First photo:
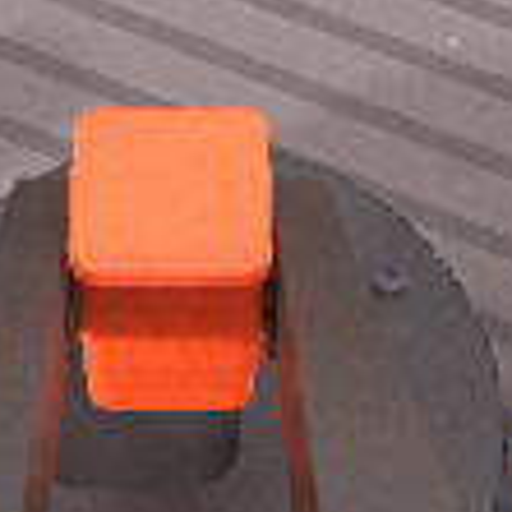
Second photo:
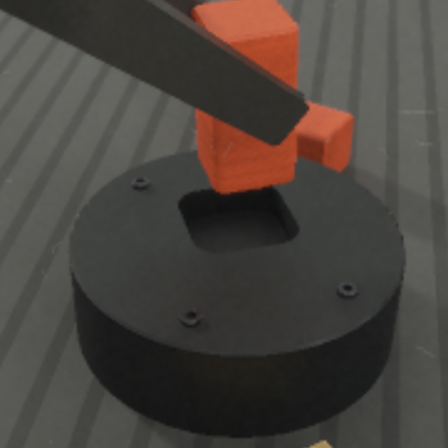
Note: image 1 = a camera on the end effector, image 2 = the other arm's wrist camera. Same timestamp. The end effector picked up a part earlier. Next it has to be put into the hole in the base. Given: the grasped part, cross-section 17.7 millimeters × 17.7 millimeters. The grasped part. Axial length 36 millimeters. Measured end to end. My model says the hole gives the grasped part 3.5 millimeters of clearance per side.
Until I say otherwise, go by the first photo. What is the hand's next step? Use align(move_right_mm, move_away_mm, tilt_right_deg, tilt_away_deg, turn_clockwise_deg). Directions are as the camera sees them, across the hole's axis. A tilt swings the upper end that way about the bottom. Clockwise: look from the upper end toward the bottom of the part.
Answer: align(-4.2, 0.0, 0, 2, 0)
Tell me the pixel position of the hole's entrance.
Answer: (135, 388)
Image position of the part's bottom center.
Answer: (170, 334)
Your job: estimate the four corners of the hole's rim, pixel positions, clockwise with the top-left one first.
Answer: (36, 293), (237, 294), (241, 489), (26, 488)
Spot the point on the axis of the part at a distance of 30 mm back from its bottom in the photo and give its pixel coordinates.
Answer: (170, 218)
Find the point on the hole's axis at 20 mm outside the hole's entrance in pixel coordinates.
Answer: (131, 320)
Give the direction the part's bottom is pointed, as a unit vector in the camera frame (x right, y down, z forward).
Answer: [0.00, 0.43, 0.90]
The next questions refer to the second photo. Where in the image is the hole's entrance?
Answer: (237, 216)
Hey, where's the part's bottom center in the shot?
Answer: (245, 167)
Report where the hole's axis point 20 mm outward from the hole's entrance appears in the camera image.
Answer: (239, 142)
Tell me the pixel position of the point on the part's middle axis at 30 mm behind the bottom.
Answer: (243, 42)
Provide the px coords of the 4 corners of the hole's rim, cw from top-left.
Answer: (172, 194), (271, 179), (307, 239), (199, 257)
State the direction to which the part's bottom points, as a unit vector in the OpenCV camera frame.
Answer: [0.06, 0.82, 0.57]
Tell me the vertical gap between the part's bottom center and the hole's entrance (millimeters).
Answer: 16.0 mm
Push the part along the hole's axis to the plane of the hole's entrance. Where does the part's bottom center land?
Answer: (243, 226)
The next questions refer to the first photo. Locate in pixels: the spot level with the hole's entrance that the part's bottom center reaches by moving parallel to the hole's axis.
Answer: (170, 387)
